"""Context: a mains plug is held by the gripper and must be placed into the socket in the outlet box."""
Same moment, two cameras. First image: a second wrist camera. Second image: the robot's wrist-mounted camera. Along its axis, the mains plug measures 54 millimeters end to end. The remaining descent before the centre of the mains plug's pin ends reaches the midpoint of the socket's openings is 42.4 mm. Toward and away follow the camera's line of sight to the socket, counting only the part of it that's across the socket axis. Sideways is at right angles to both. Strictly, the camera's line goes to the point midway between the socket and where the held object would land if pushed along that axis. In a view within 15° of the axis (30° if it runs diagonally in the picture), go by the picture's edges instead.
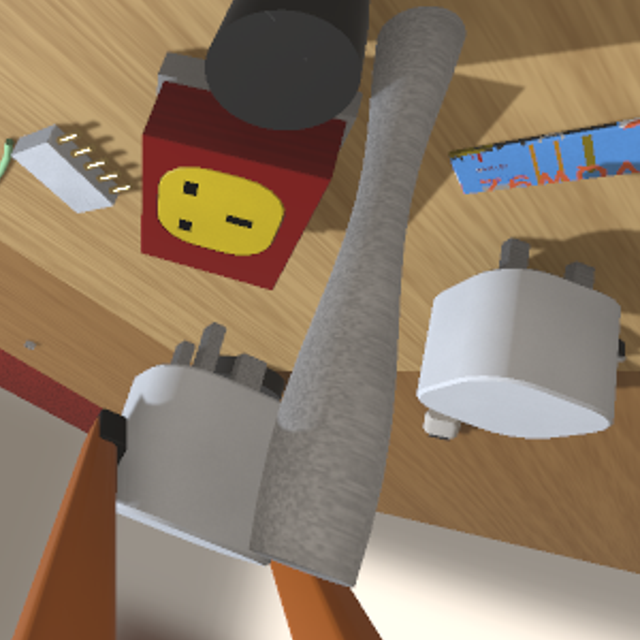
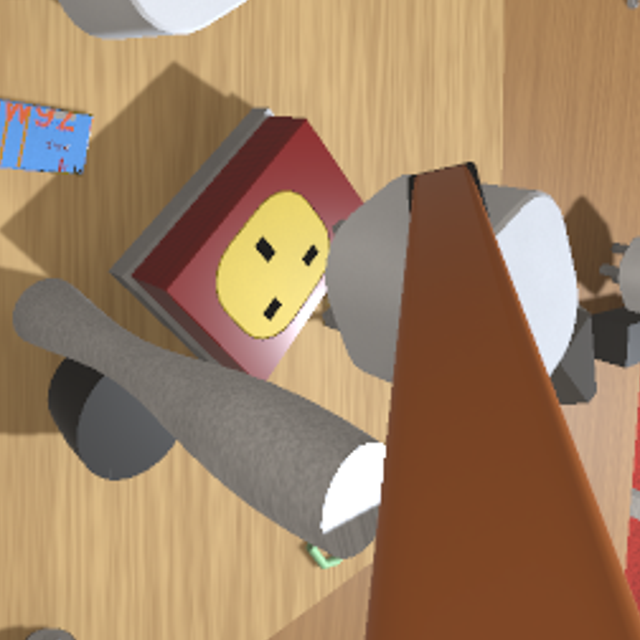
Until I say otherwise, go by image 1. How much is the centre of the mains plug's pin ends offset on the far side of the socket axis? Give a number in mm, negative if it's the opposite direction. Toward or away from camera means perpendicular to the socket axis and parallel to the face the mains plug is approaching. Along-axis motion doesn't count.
-0.3
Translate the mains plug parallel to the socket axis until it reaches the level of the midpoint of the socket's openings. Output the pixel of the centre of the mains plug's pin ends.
(265, 228)
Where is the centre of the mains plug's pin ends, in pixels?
(229, 348)
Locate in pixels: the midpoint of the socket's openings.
(216, 215)
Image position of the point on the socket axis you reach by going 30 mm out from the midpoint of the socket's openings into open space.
(189, 296)
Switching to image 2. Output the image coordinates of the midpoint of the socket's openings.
(277, 263)
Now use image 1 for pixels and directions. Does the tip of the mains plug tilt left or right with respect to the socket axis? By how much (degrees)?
0°
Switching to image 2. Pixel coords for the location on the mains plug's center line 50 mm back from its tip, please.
(511, 302)
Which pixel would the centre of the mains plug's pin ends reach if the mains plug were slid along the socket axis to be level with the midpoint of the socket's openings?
(250, 233)
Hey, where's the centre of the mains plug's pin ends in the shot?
(347, 258)
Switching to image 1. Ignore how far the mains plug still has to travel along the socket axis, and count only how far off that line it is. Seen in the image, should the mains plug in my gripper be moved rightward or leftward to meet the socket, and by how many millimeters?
Leftward, 15.9 mm
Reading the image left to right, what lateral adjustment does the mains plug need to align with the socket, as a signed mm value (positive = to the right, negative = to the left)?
-15.9 mm
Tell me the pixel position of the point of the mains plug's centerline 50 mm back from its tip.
(178, 517)
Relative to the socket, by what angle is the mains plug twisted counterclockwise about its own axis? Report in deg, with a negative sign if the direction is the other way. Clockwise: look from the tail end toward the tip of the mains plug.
-17
